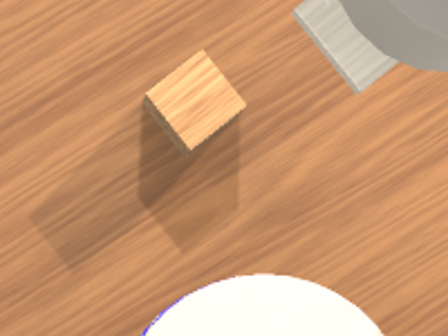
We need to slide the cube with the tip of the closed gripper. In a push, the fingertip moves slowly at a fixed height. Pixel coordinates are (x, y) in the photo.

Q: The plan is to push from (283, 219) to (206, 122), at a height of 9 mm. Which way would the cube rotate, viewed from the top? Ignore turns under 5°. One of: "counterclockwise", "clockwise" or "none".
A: none
